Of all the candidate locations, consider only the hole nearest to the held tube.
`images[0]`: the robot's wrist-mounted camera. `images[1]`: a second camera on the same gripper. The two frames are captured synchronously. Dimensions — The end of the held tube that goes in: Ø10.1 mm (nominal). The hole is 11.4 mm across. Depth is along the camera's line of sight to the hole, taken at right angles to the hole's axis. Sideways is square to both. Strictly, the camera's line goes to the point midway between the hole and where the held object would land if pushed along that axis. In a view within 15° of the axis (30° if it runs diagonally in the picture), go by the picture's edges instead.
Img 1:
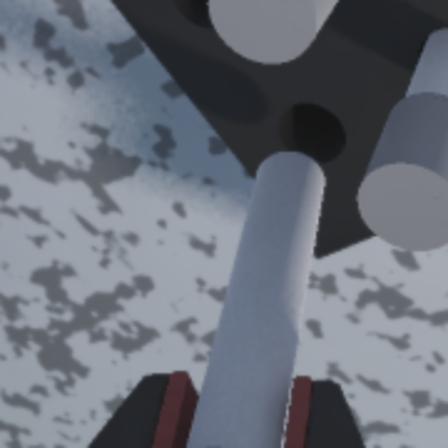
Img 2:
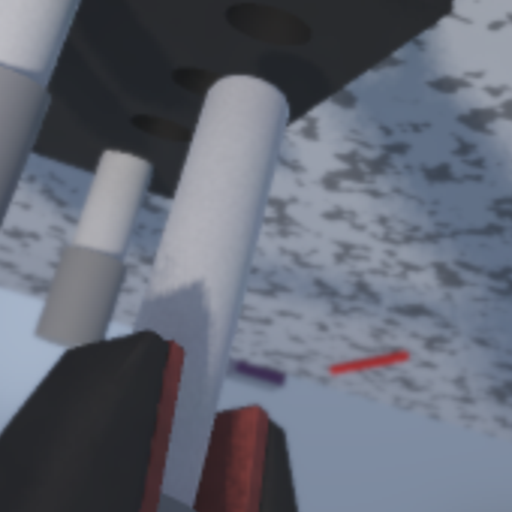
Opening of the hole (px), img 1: [311, 133]
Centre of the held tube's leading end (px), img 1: [291, 173]
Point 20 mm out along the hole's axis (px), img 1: [267, 217]
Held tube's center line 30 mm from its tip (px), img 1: [252, 360]
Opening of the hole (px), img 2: [268, 25]
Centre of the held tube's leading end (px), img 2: [250, 97]
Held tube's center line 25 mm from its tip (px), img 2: [192, 302]
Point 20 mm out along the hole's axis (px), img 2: [224, 181]
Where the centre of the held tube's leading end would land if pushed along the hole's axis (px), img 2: [270, 24]
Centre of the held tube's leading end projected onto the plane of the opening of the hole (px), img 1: [312, 135]

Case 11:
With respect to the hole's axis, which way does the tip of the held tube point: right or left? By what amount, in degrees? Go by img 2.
0°

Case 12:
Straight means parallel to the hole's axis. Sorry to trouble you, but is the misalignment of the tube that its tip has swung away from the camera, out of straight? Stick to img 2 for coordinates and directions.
Yes

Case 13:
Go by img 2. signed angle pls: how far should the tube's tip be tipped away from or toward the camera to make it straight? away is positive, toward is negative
-13°
